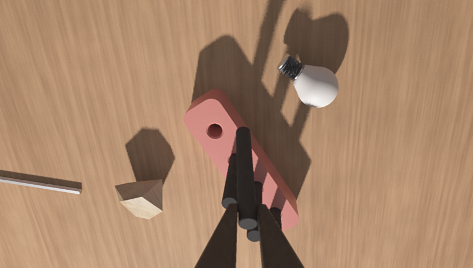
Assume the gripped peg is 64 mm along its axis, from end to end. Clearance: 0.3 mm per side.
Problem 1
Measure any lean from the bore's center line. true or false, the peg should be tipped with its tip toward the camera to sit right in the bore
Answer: false
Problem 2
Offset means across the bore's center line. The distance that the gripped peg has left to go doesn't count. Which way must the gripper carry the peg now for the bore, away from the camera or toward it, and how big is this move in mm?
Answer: Away from the camera, 8.4 mm.
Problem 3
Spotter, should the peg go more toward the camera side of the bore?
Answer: No
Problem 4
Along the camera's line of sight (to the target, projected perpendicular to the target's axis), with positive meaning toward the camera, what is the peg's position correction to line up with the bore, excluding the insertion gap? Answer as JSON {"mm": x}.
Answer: {"mm": -8.4}
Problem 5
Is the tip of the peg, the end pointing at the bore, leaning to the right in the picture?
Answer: No
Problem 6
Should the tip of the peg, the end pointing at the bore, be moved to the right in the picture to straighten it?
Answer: Yes
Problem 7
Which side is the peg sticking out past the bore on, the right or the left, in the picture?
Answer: right
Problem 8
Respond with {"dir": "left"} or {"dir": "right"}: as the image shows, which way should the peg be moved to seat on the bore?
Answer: {"dir": "left"}
